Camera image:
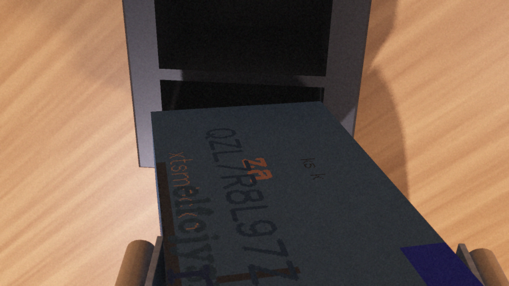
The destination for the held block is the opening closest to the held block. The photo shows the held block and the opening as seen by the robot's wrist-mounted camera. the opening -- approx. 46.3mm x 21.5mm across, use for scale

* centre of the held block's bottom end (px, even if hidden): [237, 140]
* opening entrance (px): [241, 117]
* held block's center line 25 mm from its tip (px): [256, 185]
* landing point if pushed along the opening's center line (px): [241, 121]
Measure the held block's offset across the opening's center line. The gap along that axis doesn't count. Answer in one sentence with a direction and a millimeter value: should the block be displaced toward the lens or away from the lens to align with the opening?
It should be displaced 1.3 mm toward the lens.
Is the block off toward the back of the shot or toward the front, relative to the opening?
Toward the back
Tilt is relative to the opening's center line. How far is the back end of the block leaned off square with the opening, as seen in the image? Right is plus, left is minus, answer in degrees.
15°
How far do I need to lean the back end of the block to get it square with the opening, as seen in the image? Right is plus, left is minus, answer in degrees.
-15°
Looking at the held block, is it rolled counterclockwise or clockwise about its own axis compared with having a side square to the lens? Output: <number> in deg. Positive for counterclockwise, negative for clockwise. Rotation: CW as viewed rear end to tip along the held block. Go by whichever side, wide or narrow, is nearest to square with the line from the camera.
-21
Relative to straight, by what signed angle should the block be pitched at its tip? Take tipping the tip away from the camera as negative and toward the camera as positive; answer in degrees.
+7°
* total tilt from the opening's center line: 17°
